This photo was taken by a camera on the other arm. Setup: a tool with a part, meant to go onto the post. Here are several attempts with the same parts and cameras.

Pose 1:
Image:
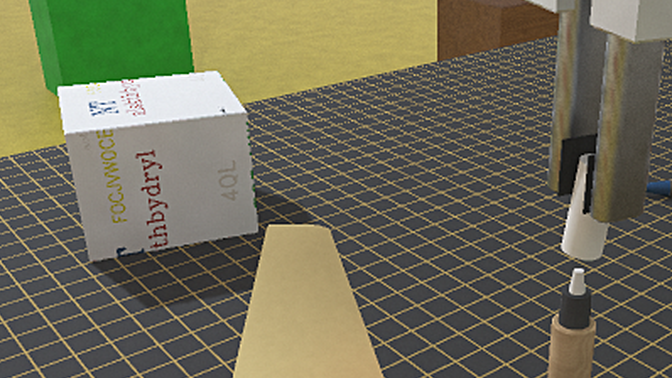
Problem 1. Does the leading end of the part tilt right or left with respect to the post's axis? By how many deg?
left, 7°
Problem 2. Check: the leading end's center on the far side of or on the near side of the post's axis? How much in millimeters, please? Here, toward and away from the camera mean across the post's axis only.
near side, 2 mm
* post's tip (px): (578, 270)
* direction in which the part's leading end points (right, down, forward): [-0.14, 0.89, 0.44]

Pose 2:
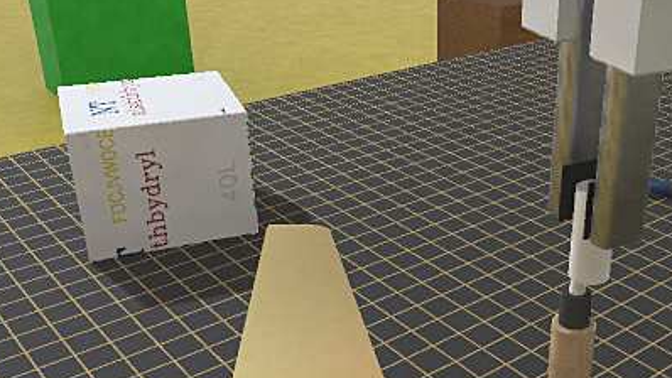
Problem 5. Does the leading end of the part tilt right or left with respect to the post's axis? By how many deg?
0°
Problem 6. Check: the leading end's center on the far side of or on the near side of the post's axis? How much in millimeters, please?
near side, 3 mm
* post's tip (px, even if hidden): (578, 270)
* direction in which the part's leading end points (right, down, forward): [-0.02, 0.89, 0.45]

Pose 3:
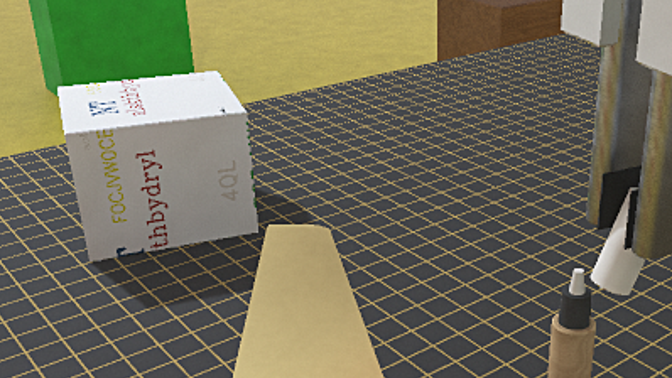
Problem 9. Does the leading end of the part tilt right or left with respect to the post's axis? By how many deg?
left, 18°
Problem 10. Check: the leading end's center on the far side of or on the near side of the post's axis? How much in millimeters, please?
near side, 12 mm
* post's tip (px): (578, 270)
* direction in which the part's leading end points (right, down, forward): [-0.35, 0.89, 0.28]

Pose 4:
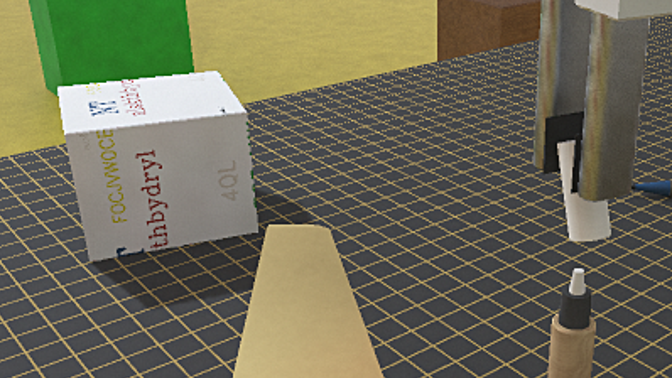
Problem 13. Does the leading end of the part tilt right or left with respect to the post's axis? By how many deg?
right, 12°
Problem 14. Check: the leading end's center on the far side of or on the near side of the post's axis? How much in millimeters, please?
near side, 3 mm
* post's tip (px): (578, 270)
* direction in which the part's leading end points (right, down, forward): [0.15, 0.98, 0.14]

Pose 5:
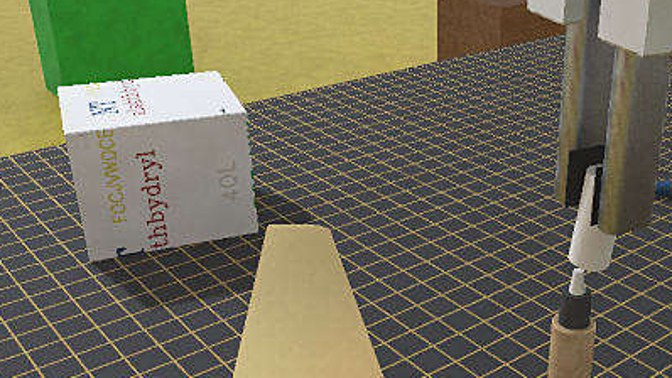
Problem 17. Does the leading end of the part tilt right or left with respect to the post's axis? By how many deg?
left, 6°
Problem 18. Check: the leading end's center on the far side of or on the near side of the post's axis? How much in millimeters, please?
near side, 3 mm
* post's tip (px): (578, 270)
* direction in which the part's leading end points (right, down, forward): [-0.13, 0.88, 0.46]

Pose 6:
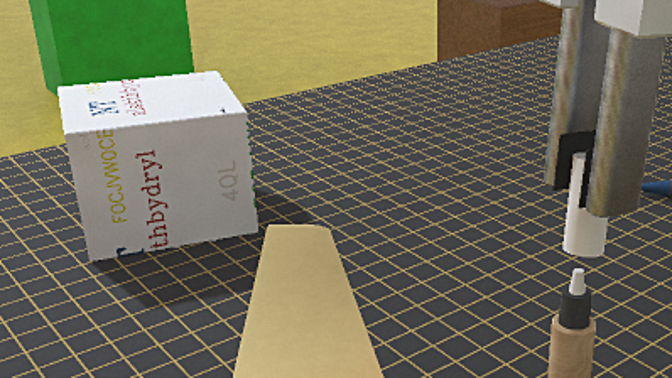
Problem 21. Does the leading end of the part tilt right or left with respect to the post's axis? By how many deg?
left, 2°
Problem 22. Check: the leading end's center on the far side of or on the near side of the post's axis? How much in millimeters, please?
near side, 1 mm
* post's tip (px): (578, 270)
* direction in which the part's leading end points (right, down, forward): [-0.07, 0.95, 0.30]
